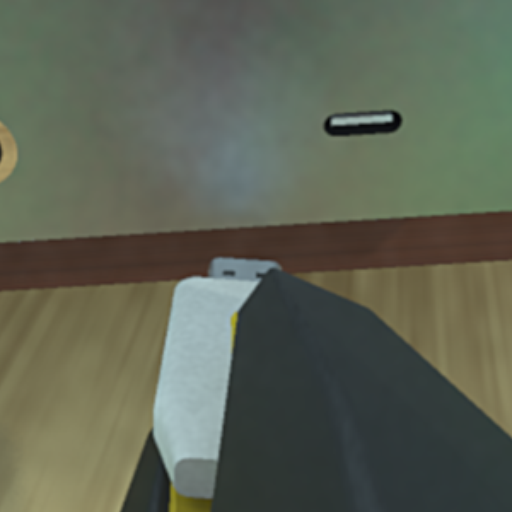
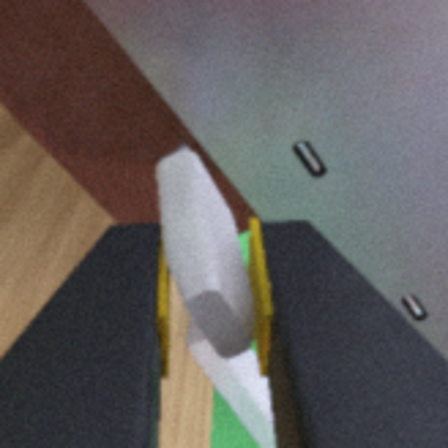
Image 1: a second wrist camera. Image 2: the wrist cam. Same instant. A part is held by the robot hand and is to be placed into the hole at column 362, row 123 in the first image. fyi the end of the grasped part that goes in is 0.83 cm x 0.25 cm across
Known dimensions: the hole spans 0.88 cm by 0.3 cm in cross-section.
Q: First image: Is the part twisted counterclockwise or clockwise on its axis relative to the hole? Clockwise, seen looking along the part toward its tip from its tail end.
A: clockwise
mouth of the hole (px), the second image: [310, 159]
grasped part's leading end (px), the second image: [190, 165]
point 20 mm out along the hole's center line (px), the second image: [337, 250]
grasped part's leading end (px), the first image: [245, 268]
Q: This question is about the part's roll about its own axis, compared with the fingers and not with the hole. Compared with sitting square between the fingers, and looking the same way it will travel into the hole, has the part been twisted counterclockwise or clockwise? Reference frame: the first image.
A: counterclockwise
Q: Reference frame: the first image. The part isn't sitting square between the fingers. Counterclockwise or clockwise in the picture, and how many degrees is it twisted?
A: Counterclockwise, 26°
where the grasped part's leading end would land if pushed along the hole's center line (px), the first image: [243, 235]
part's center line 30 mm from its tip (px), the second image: [217, 314]
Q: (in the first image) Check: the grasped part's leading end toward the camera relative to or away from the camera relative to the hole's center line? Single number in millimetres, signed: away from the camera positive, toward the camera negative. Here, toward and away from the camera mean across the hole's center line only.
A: +12.5
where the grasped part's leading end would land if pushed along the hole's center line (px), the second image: [189, 141]
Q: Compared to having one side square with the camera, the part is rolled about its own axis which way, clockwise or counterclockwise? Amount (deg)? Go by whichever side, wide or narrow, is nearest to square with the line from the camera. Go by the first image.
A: clockwise, 2°
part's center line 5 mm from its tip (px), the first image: [244, 292]
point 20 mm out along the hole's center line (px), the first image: [397, 230]
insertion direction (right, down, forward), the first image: [-0.01, -0.51, 0.86]
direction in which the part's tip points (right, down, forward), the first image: [0.05, -0.40, 0.91]
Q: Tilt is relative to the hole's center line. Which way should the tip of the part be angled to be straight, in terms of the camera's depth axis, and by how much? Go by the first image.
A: Toward the camera, 8°
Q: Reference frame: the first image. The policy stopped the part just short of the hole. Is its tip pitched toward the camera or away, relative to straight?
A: Its tip is pitched away from the camera.
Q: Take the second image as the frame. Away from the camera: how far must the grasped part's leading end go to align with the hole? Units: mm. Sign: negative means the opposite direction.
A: +7.4
